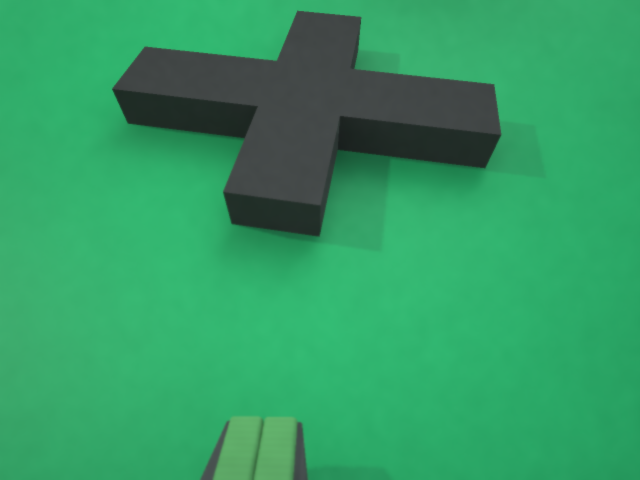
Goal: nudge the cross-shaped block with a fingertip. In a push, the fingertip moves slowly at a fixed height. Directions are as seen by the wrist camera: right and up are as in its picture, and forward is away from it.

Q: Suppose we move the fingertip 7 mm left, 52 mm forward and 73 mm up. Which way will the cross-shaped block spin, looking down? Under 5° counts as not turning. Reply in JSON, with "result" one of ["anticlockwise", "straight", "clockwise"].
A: {"result": "clockwise"}

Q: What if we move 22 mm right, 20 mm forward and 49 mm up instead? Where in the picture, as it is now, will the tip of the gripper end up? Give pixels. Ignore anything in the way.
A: (361, 215)
